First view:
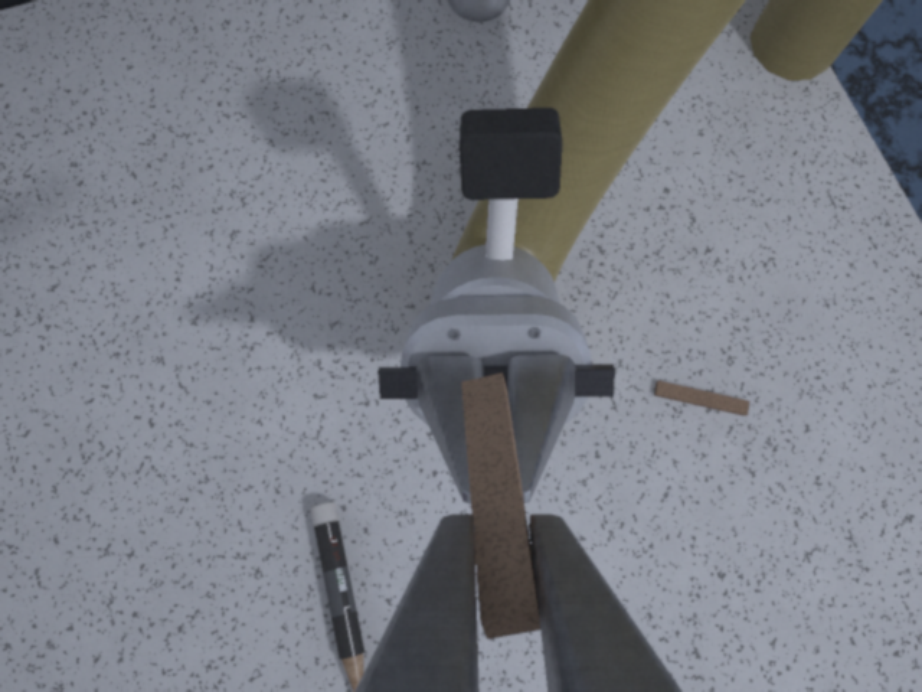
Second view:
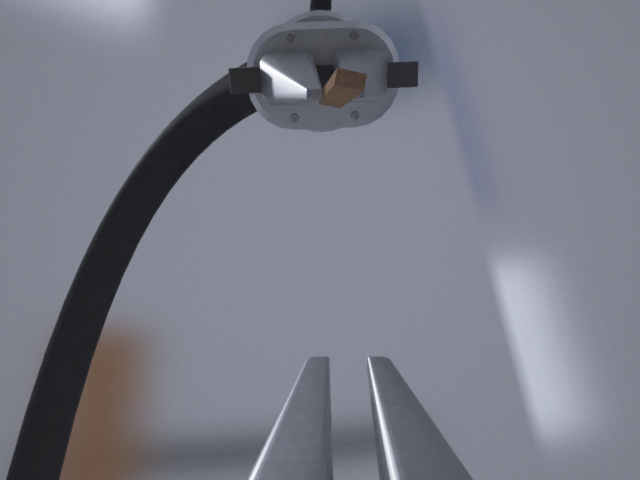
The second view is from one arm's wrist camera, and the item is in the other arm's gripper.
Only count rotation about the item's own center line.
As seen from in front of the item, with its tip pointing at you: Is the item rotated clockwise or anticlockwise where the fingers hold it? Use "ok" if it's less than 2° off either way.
clockwise
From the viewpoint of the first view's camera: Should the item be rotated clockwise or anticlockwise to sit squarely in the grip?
clockwise
